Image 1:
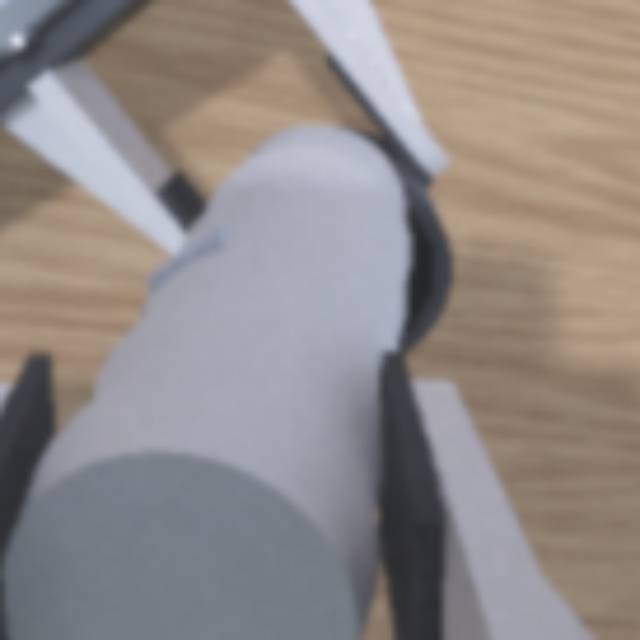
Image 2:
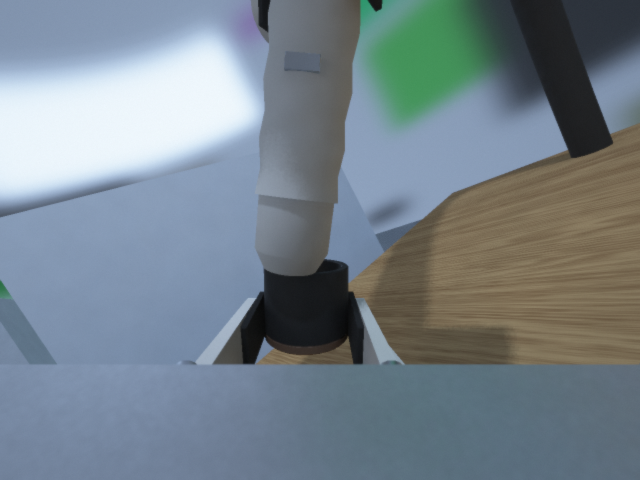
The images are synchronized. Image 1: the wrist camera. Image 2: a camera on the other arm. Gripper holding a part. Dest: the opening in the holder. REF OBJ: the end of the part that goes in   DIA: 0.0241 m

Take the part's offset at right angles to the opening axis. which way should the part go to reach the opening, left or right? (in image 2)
right

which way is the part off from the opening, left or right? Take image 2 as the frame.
left

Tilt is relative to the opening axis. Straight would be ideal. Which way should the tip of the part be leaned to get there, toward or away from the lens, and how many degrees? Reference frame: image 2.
Toward the lens, 5°

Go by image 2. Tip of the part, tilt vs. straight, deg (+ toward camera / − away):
-5°

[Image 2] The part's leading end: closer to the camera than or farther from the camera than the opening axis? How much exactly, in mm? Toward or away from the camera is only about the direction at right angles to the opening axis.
Closer, 11.4 mm

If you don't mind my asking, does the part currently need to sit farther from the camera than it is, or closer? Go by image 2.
farther
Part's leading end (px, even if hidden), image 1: (322, 195)
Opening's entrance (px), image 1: (345, 272)
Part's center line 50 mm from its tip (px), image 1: (273, 335)
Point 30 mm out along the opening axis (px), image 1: (359, 357)
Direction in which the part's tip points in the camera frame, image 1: [0.16, -0.24, 0.96]
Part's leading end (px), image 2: (290, 267)
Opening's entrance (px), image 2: (306, 265)
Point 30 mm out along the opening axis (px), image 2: (306, 185)
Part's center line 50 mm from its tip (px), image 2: (306, 109)
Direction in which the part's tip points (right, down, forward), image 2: [-0.12, 0.98, 0.17]
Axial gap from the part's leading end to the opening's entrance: 1.4 mm
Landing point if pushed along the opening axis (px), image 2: (290, 271)
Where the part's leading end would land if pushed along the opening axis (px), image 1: (321, 192)

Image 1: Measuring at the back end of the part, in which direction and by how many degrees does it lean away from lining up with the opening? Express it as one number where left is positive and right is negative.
+8°
